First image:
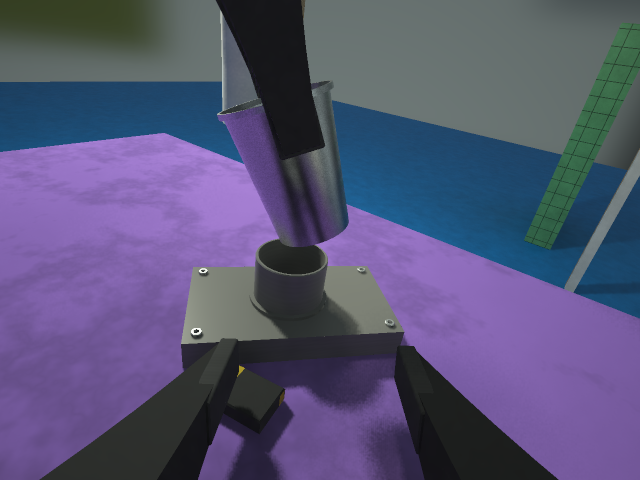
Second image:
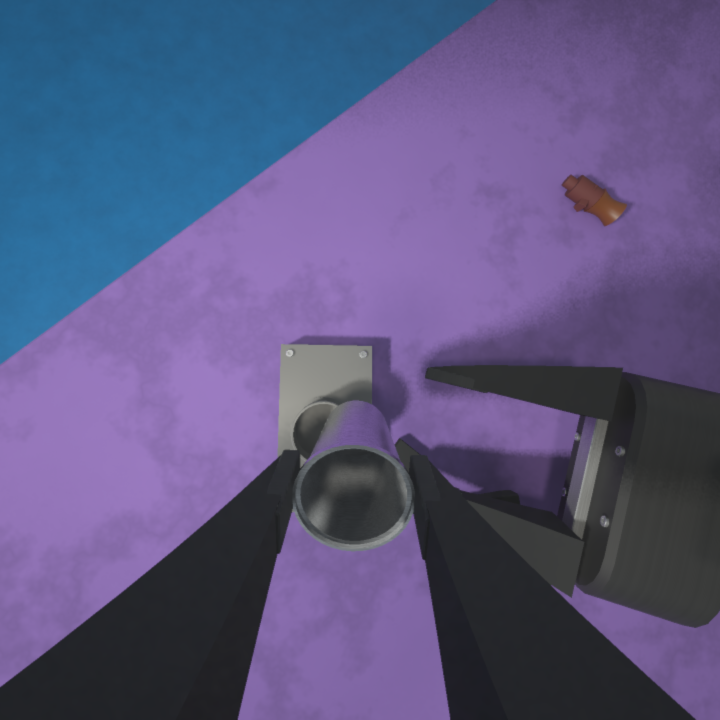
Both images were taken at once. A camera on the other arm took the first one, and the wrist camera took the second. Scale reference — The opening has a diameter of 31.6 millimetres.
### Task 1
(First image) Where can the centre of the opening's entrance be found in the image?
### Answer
[292, 255]

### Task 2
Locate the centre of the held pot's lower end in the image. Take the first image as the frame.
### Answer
[313, 228]

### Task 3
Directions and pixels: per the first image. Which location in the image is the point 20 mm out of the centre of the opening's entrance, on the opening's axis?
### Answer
[296, 216]

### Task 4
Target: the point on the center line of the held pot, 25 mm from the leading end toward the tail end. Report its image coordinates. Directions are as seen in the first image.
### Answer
[296, 170]

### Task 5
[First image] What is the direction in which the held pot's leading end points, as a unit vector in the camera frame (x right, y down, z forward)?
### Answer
[0.25, 0.86, 0.44]

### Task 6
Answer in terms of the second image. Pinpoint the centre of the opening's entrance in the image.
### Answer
[323, 433]

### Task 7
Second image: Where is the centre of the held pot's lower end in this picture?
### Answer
[356, 429]

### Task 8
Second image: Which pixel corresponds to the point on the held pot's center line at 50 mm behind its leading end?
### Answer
[353, 496]

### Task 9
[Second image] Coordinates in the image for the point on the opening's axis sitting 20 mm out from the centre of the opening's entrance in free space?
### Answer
[323, 438]

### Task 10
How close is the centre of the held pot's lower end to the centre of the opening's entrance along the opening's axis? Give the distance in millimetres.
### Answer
22.4 mm

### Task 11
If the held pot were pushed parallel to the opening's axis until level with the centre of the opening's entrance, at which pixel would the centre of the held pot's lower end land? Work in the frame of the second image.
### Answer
[352, 424]

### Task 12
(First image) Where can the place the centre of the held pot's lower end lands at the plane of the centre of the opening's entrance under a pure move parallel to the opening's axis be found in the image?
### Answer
[307, 273]

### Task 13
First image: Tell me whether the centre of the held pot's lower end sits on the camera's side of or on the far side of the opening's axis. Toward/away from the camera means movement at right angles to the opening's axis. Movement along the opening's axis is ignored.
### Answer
Camera's side

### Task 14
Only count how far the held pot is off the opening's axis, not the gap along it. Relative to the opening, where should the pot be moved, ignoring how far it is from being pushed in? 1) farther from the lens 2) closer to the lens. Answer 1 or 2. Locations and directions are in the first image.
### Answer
1

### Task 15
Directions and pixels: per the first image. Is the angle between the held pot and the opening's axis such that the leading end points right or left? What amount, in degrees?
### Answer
Right, 22°

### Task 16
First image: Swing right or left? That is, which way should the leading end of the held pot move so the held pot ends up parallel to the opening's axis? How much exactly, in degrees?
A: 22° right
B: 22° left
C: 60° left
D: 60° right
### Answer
B
